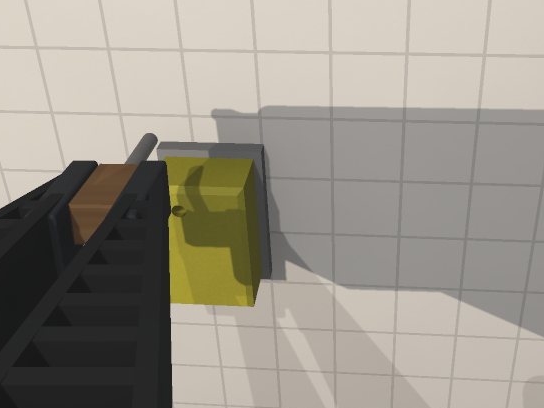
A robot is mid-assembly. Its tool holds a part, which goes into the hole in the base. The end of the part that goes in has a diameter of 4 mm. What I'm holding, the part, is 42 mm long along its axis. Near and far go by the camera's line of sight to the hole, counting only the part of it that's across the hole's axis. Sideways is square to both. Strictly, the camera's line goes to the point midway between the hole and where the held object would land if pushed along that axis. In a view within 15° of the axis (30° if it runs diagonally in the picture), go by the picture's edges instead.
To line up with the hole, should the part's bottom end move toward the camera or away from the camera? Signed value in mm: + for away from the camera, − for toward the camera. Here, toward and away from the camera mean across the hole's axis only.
24.2
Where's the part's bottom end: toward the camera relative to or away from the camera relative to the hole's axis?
toward
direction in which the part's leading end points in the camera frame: [0.00, -0.34, 0.94]
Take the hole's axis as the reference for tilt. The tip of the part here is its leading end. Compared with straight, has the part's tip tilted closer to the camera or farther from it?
Farther from the camera.
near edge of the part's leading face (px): (153, 133)
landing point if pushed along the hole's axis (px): (159, 125)
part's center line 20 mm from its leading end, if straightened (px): (122, 183)
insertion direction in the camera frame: [0.07, -0.44, 0.89]
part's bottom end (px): (150, 139)
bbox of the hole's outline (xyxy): [171, 205, 186, 217]
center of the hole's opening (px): (178, 211)
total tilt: 8°
